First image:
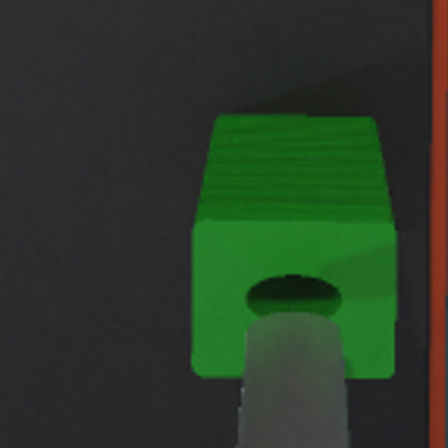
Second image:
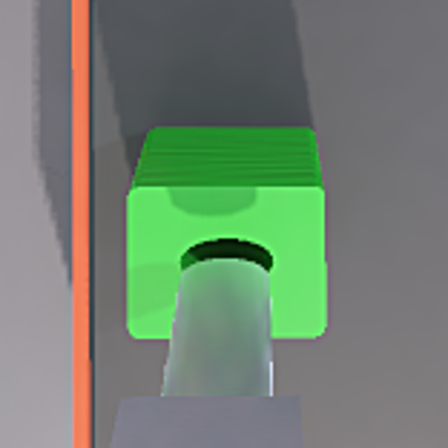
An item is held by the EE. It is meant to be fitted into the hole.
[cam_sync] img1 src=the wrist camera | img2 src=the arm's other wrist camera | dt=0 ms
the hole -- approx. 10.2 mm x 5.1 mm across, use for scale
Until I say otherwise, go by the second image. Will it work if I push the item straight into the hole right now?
Yes. It's lined up and straight, so guide it straight in.
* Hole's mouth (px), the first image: (293, 299)
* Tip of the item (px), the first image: (294, 334)
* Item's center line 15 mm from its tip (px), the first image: (293, 426)
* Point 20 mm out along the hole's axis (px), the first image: (292, 413)
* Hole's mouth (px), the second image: (226, 262)
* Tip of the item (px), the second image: (224, 279)
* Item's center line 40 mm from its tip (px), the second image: (215, 420)
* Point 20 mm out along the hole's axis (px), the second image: (223, 319)
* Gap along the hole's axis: 6.8 mm
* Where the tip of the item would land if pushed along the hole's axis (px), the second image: (226, 261)
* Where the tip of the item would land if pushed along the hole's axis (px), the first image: (294, 299)
